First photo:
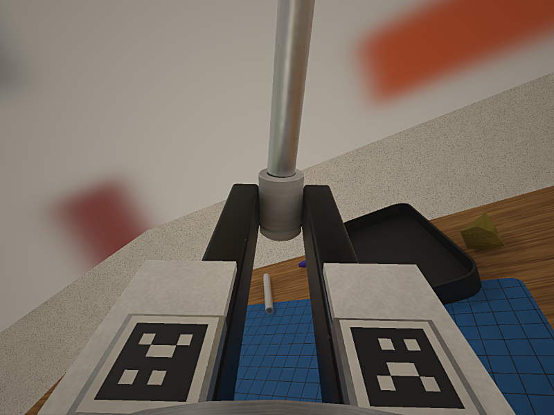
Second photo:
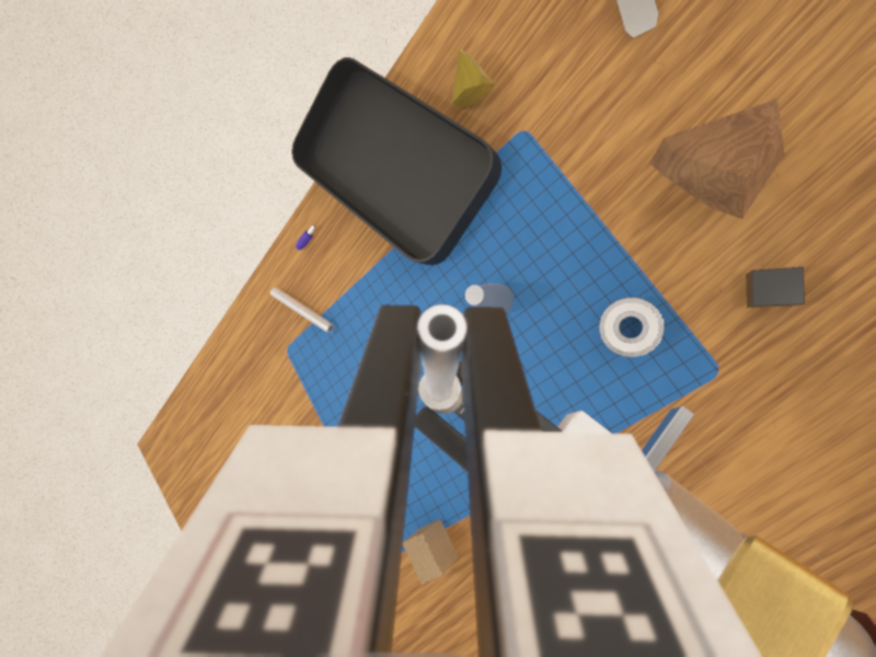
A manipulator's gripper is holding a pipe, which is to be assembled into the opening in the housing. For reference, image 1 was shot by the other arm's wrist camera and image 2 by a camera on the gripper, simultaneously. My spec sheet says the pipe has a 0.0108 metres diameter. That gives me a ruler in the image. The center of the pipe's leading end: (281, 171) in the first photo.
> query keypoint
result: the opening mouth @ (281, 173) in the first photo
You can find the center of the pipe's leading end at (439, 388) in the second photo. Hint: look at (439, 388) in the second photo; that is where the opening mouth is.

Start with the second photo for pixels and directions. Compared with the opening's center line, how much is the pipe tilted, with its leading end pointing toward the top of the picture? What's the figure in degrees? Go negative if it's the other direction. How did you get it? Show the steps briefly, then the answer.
Leading end at (439, 388)
50 mm back along its center line: (440, 365)
If it were straight, that would be at (424, 366)
The difference has a component of 1.1 px toward the top of the picture
At about 3.14 px/mm, that's 1.1 / 3.14 = 0.4 mm
Its tail end leans asin(0.4 / 50) = 0° that way
Answer: 0
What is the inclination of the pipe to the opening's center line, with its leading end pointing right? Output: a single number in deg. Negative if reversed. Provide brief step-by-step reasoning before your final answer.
Leading end at (439, 388)
50 mm back along its center line: (440, 365)
If it were straight, that would be at (424, 366)
The difference has a component of 16.1 px right
At about 3.16 px/mm, that's 16.1 / 3.16 = 5.1 mm
Its tail end leans asin(5.1 / 50) = 6° that way, so its leading end points left
Answer: -6
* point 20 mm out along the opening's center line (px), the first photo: (282, 119)
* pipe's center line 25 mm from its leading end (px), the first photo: (287, 102)
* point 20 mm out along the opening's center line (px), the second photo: (434, 381)
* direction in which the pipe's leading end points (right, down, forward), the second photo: [0.00, 0.28, 0.96]
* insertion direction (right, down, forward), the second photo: [0.10, 0.27, 0.96]
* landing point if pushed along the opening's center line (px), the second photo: (439, 388)
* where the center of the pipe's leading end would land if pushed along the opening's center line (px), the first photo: (281, 173)
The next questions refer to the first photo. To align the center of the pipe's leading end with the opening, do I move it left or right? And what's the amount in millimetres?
right, 0.1 mm
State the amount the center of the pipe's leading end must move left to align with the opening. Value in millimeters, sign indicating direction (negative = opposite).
-0.1
